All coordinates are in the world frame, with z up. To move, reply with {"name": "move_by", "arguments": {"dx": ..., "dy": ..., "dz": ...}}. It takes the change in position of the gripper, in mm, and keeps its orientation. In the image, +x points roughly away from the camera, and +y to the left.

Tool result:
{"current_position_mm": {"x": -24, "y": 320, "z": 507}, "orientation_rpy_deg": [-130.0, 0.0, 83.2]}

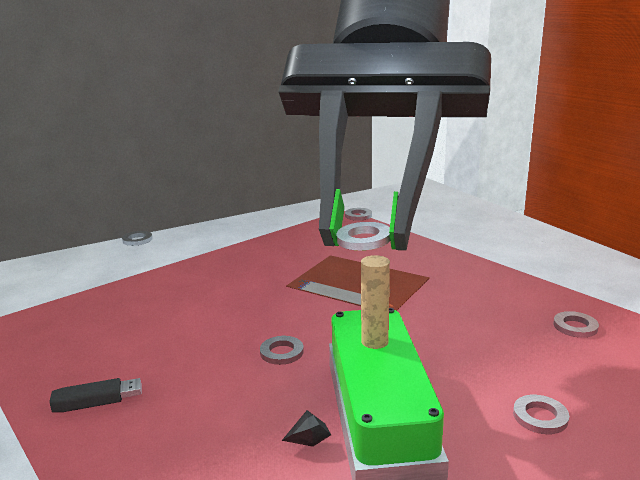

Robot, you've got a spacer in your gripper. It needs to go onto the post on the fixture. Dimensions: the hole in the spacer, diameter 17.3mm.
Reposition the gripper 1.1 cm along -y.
{"name": "move_by", "arguments": {"dx": 0, "dy": -11, "dz": 0}}

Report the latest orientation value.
[-130.0, 0.0, 83.2]
